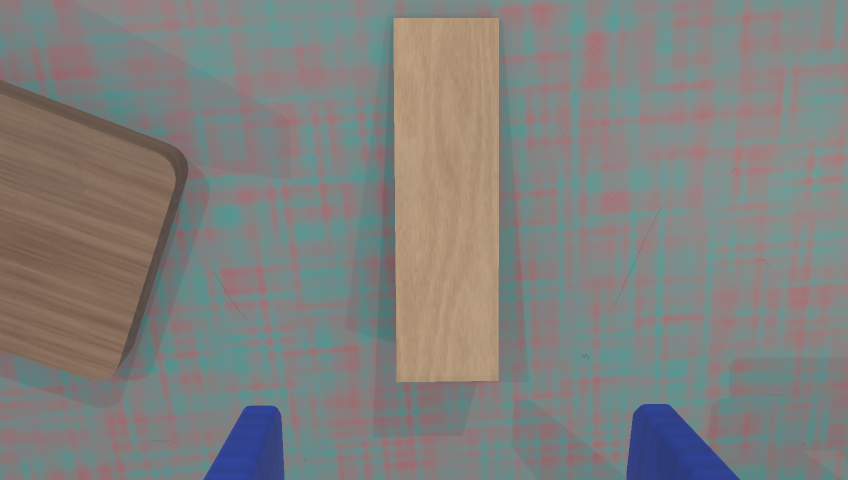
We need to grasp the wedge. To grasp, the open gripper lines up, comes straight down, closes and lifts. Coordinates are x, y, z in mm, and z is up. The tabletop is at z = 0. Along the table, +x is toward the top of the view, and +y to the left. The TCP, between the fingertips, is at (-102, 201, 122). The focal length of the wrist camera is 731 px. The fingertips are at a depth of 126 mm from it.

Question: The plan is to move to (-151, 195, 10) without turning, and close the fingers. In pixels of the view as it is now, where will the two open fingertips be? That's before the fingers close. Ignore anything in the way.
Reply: (361, 384) and (537, 383)

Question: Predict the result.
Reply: A finger catches its edge, and pushes it aside.
